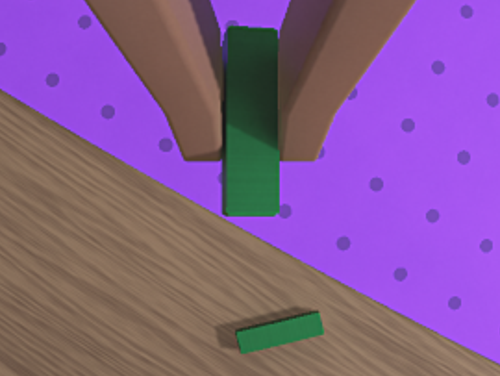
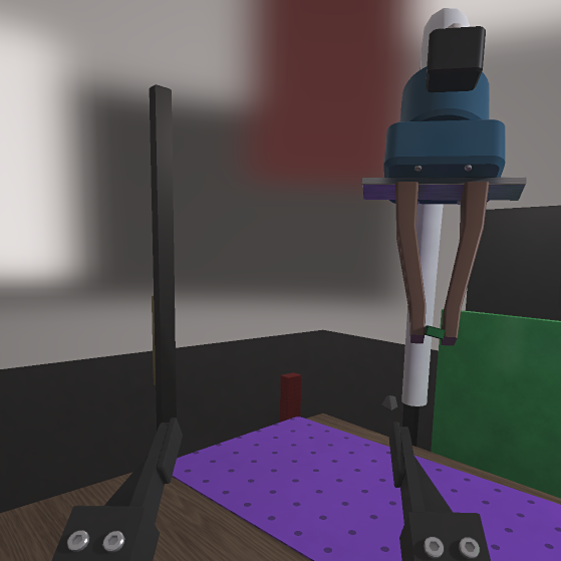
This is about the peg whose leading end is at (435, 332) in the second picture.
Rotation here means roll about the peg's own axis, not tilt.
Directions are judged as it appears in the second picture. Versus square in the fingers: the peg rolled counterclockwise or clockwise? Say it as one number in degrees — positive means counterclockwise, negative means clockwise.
-12
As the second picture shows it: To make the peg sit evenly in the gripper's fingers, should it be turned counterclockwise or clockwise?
Counterclockwise
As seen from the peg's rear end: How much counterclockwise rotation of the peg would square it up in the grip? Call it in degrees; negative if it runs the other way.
-12
